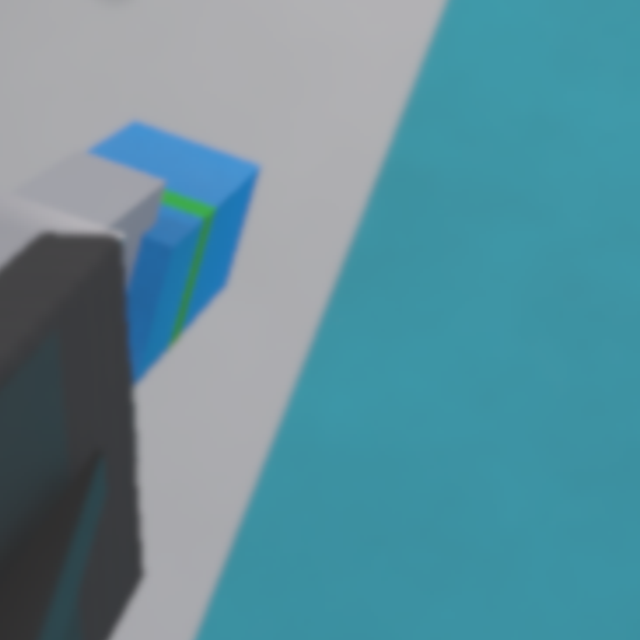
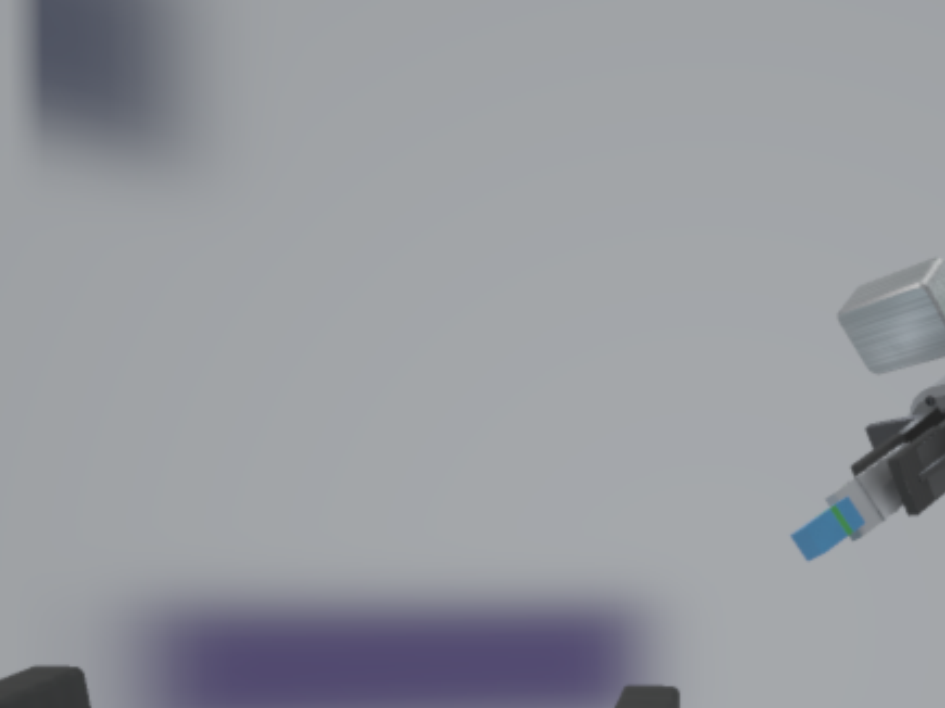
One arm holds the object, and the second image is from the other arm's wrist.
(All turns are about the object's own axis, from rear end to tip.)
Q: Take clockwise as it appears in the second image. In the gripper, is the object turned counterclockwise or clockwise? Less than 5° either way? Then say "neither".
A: Counterclockwise
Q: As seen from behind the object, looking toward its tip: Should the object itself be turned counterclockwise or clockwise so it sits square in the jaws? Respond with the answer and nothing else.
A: Counterclockwise
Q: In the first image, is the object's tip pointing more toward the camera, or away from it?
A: Away
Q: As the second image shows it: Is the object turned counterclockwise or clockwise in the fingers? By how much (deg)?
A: Counterclockwise, 17°
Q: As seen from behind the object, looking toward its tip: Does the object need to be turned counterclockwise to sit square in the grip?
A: Yes
